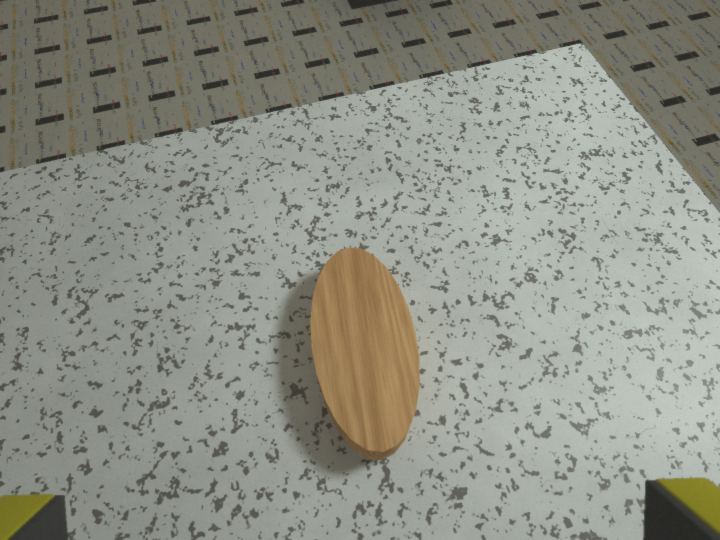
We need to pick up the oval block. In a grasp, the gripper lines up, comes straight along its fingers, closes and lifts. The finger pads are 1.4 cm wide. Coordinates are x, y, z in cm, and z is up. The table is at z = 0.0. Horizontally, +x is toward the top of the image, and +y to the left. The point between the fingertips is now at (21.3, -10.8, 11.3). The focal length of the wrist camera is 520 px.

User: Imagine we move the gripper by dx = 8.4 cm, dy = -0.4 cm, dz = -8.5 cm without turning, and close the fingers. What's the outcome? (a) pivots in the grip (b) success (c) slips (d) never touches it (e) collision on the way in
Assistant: d

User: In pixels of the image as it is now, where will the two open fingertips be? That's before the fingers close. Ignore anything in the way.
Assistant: (237, 310) and (497, 305)

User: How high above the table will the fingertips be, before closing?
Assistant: 2.7 cm
